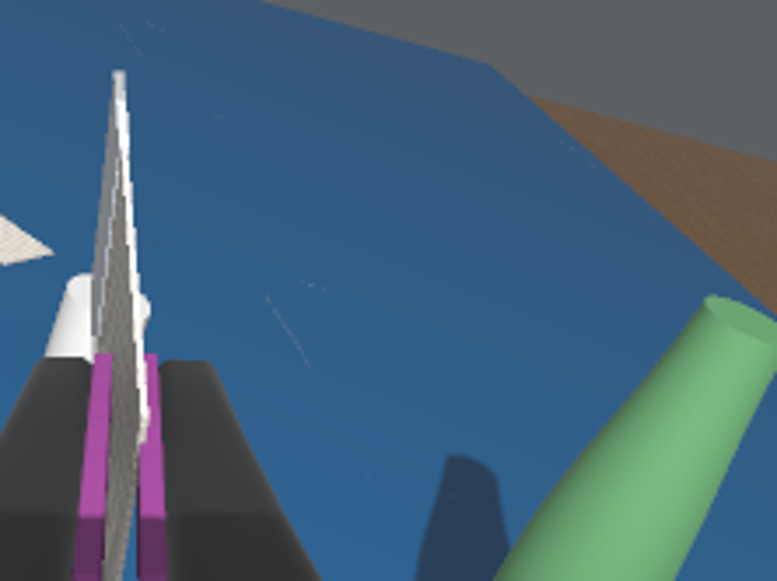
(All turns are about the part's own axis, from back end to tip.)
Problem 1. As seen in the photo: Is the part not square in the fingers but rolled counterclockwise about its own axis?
no
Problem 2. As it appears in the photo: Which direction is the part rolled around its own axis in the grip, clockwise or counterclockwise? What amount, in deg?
5° clockwise
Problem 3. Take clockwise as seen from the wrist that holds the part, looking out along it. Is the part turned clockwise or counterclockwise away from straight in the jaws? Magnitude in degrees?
5° clockwise
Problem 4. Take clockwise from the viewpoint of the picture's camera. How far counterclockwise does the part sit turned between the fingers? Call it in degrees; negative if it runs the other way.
-5
